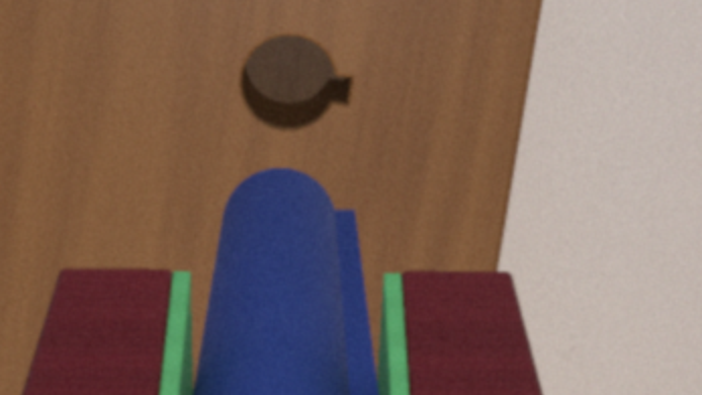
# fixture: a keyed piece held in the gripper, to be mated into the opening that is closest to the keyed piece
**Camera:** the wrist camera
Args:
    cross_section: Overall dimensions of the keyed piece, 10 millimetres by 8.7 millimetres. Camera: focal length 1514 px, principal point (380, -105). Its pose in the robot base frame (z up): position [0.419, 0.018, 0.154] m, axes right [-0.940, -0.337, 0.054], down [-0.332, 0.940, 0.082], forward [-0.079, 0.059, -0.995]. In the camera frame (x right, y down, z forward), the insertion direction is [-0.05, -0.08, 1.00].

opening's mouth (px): (288, 82)
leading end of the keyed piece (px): (279, 222)
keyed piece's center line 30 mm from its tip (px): (272, 379)
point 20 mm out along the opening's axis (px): (287, 132)
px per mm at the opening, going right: 10.6
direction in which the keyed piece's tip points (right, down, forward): [-0.05, -0.08, 1.00]
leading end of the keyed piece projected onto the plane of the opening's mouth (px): (283, 133)

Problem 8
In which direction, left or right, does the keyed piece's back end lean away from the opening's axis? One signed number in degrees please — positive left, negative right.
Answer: 0

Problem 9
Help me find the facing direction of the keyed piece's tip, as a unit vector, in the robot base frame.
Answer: [0.00, 0.00, -1.00]

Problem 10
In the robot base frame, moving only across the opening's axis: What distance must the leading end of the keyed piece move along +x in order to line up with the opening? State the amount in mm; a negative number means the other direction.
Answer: 1.1

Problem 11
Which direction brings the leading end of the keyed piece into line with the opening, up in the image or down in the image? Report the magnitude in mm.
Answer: up, 5.0 mm

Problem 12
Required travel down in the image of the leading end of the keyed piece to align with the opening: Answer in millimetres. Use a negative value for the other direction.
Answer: -5.0

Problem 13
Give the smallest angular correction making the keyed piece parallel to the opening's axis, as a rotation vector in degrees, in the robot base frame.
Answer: [0, 0, 0]

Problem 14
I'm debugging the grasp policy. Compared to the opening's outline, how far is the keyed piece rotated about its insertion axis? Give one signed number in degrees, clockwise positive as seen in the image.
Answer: -8°

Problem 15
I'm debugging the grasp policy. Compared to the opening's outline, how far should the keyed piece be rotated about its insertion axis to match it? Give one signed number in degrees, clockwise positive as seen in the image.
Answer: 8°
